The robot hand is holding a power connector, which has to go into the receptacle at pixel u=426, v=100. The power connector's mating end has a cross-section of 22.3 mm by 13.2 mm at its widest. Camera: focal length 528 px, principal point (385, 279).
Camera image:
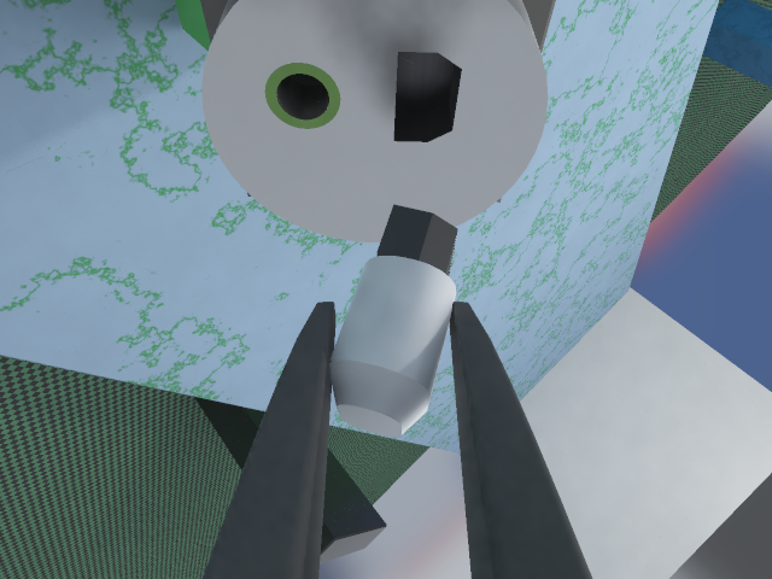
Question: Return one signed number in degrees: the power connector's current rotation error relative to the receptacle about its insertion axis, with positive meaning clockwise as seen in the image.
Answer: -2

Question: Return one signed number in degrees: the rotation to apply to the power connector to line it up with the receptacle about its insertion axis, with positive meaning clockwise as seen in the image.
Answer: 2

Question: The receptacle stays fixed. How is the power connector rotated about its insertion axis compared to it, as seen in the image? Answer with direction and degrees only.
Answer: counterclockwise 2 degrees

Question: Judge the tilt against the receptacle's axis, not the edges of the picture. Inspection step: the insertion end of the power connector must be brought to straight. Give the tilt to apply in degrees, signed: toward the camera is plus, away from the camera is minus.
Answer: -7°

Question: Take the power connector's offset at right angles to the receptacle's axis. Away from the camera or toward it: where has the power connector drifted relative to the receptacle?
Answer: Away from it

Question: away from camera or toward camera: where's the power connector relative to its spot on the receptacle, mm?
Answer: away from camera, 13.6 mm

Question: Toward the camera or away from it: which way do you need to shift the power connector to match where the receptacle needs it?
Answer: Toward

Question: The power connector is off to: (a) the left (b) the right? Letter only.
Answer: a

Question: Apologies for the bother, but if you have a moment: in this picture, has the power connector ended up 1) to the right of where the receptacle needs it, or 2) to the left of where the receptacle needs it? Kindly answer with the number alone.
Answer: 2

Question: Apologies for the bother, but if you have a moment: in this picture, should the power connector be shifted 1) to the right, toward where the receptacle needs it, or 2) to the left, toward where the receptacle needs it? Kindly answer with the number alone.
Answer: 1

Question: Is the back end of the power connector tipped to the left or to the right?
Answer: left

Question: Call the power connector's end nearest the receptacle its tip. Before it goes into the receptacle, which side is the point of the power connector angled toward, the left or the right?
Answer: It's angled toward the right.

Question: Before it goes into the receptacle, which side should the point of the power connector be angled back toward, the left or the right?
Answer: It should be angled back toward the left.
